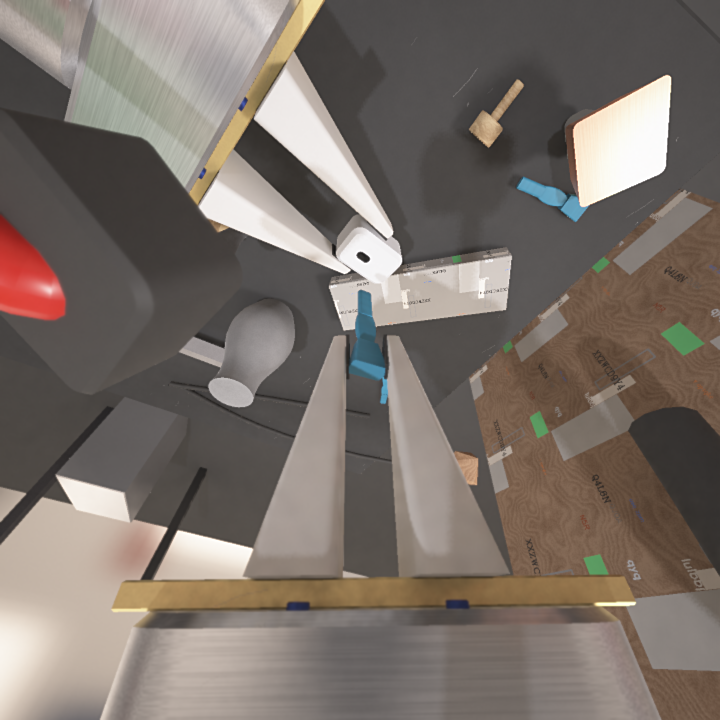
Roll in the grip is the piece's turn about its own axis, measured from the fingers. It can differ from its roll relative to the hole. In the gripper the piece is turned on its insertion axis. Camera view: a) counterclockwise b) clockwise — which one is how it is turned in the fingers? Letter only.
b
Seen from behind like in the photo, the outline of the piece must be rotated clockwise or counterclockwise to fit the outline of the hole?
clockwise
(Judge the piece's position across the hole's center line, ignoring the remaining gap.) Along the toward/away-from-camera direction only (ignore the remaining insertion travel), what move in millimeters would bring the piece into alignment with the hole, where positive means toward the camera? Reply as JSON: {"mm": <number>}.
{"mm": -1.9}
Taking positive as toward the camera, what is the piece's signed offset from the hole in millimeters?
+1.9 mm
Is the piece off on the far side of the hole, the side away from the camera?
No
